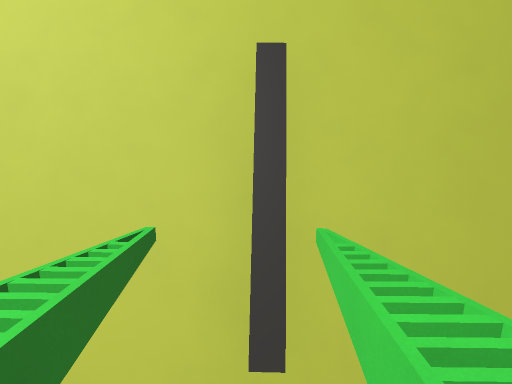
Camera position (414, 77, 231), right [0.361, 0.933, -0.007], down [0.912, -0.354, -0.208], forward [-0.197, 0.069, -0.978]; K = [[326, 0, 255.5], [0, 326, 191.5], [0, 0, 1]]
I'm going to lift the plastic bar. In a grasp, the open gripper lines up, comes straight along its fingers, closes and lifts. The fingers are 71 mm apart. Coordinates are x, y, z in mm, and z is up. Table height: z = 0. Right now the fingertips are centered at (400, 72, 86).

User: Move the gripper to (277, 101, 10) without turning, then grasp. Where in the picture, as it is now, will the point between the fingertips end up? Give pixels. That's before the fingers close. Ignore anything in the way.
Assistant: (222, 75)

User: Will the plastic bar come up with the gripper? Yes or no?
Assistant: No

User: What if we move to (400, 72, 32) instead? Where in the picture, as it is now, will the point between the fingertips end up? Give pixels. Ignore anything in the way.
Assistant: (241, 241)

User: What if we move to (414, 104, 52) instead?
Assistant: (305, 242)

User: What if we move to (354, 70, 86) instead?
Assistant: (198, 144)

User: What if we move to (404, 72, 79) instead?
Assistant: (240, 244)
